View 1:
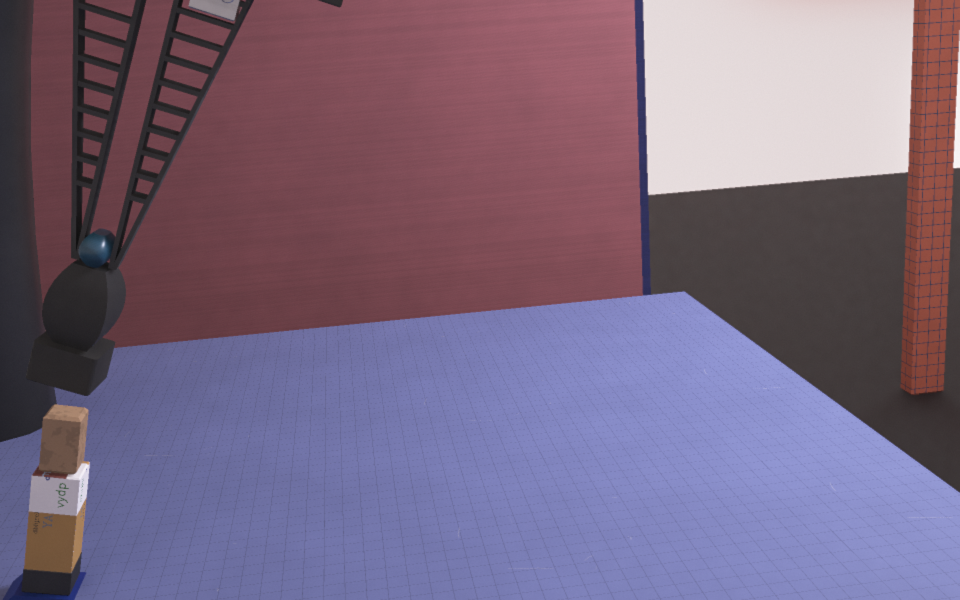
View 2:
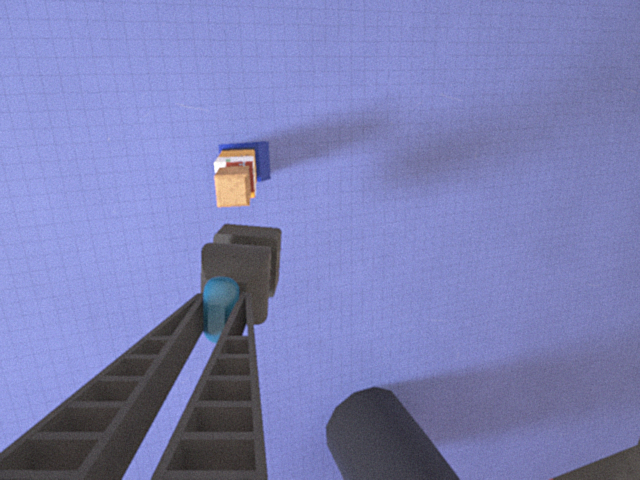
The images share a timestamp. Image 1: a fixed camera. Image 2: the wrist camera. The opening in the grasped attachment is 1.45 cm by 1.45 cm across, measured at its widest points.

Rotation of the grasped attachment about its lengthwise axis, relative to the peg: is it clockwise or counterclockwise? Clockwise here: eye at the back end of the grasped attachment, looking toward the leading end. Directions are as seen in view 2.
clockwise
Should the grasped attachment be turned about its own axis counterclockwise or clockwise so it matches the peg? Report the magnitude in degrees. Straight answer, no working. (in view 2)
6° counterclockwise
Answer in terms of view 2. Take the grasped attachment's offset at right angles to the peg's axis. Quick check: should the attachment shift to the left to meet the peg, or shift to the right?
It should shift to the left.
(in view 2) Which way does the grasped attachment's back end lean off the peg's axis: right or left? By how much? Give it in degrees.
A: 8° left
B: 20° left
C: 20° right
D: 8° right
A
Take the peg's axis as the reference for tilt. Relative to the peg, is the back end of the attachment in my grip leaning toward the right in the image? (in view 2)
No
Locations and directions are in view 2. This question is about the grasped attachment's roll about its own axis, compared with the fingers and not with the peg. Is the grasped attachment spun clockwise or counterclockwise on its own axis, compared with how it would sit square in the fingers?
clockwise
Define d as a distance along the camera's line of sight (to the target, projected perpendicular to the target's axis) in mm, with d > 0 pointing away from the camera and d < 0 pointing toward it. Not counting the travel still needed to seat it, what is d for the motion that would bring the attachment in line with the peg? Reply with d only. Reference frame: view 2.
-24.8
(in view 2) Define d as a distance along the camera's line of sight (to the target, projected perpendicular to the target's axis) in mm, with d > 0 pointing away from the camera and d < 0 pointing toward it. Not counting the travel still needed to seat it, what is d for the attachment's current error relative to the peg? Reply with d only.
24.8
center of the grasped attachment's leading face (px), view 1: [67, 377]
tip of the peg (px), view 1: [66, 410]
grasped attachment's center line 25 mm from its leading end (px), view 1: [80, 320]
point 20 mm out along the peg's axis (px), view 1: [70, 360]
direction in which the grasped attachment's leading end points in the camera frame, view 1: [-0.31, 0.92, 0.23]
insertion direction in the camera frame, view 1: [-0.17, 0.96, 0.22]
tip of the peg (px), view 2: [232, 191]
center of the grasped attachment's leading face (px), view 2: [251, 253]
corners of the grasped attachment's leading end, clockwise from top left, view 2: [222, 222], [282, 227], [278, 283], [221, 278]
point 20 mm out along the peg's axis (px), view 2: [228, 203]
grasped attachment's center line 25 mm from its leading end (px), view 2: [240, 274]
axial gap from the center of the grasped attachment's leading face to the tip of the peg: 3.8 mm
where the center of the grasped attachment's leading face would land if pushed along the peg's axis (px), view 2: [251, 250]
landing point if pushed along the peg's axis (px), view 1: [66, 386]
